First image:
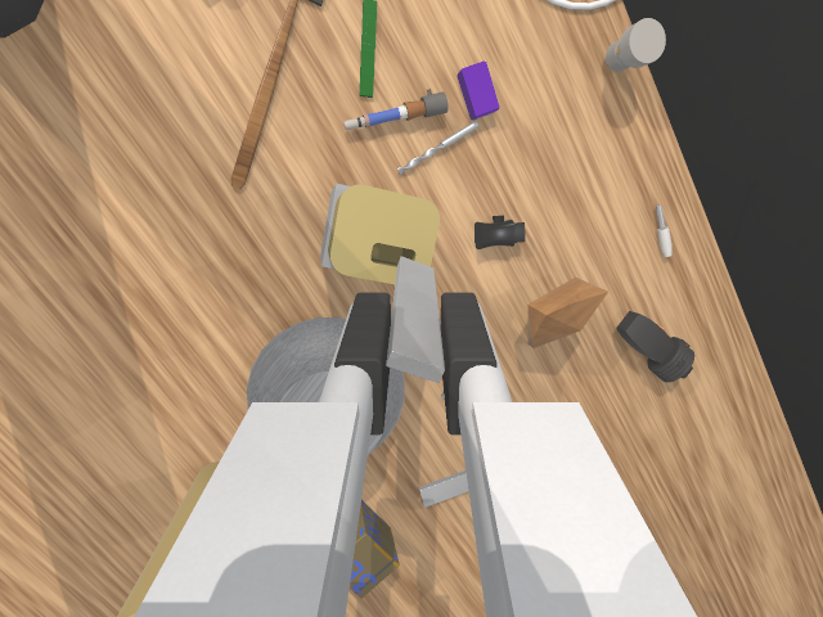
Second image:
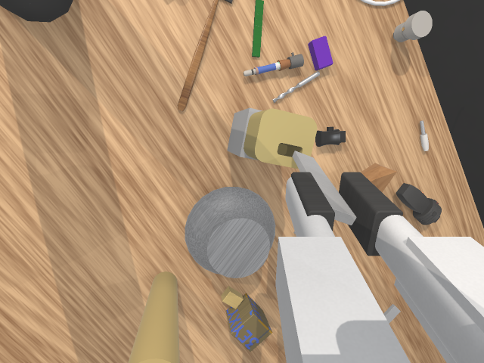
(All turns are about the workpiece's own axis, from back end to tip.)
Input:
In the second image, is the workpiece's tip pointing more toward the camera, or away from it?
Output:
away
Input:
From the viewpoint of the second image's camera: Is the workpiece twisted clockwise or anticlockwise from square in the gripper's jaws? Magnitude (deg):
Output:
21 degrees clockwise
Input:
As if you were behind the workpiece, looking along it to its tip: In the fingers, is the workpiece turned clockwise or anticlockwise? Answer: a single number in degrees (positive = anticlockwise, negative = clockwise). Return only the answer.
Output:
-21
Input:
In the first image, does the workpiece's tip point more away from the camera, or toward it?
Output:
away
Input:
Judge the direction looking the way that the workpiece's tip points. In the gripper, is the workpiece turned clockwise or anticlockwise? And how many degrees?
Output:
21 degrees clockwise
